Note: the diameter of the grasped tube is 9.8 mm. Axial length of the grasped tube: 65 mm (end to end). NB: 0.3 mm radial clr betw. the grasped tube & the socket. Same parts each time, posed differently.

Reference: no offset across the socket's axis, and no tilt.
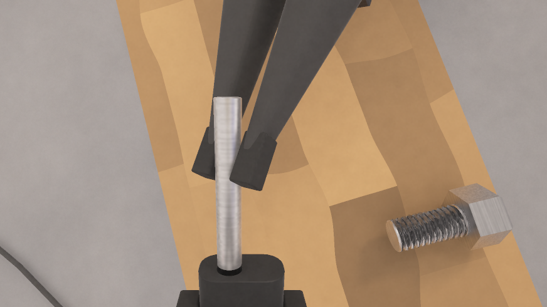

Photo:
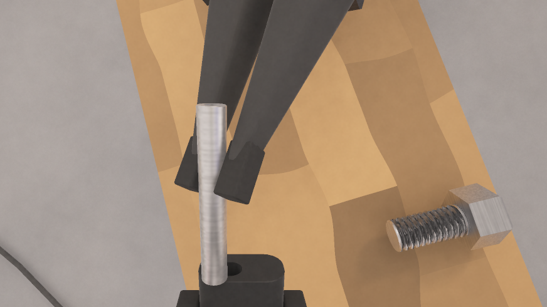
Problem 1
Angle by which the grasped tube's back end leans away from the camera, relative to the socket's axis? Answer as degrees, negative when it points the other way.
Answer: -3
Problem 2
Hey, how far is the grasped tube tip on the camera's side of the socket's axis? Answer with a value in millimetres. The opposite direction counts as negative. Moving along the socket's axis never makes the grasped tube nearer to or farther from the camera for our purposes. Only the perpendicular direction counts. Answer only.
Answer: +6

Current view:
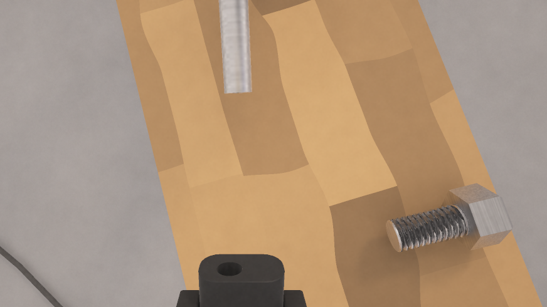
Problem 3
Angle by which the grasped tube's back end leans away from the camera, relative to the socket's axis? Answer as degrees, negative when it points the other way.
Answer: +3
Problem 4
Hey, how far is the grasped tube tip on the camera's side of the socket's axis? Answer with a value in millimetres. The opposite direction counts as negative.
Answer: -3

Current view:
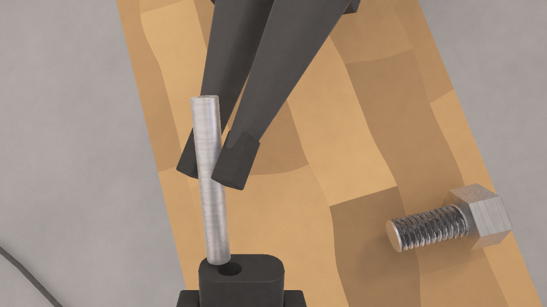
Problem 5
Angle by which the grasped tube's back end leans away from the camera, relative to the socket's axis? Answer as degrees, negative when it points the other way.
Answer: -4
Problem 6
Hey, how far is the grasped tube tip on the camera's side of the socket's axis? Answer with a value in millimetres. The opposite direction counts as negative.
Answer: -4

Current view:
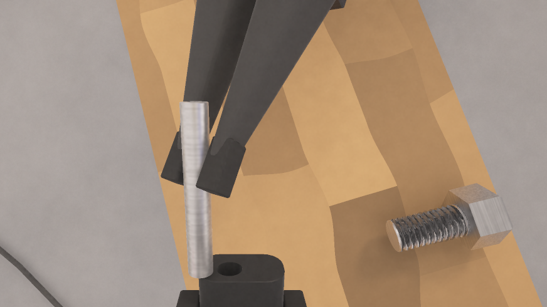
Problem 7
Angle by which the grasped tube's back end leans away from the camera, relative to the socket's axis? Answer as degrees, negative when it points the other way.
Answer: 0
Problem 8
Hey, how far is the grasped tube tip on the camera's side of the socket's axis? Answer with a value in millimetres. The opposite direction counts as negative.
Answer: +2

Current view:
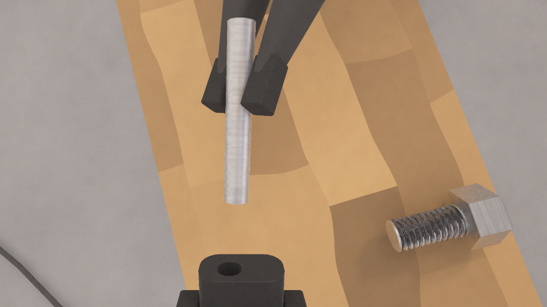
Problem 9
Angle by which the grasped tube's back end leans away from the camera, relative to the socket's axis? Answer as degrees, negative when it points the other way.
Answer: +2
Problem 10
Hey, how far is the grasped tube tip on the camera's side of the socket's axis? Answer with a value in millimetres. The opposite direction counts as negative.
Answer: -5

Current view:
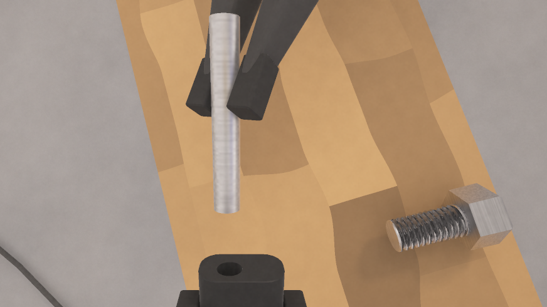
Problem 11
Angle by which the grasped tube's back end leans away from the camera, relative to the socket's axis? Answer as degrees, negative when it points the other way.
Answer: 0
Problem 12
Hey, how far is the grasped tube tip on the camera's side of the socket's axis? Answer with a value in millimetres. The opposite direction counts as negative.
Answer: +3

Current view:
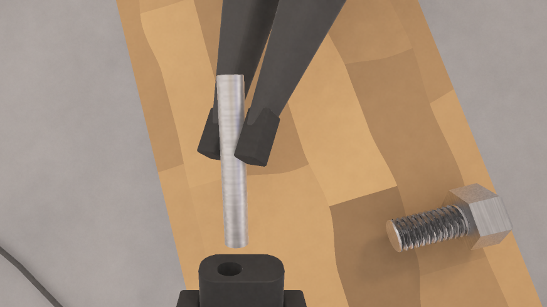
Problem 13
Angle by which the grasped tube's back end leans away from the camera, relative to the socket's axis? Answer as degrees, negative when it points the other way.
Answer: +1
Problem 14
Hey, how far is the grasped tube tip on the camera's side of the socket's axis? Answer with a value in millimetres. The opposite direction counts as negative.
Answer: -4
